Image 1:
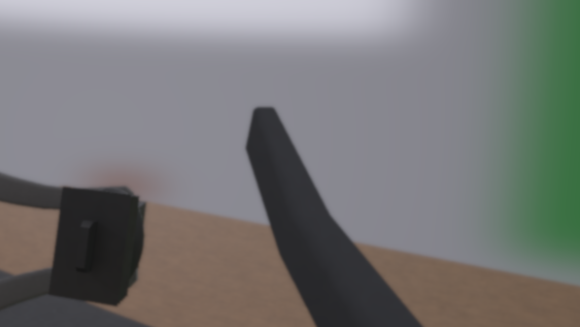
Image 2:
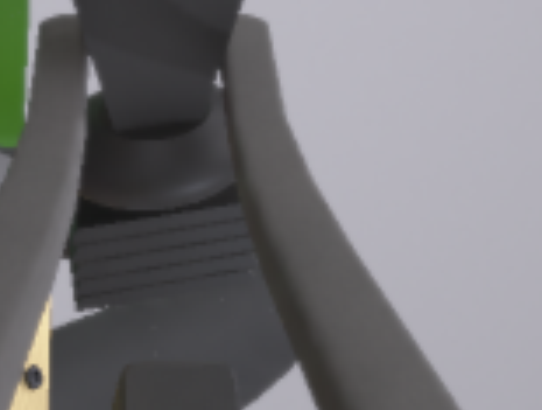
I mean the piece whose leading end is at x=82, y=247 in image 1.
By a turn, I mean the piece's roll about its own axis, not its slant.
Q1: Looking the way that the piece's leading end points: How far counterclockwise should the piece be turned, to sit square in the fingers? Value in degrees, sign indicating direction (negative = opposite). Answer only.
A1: -10

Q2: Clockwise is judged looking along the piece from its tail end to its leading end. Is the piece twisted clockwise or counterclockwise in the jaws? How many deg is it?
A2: 10° counterclockwise

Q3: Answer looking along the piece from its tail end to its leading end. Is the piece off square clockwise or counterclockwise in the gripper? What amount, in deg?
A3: 10° counterclockwise
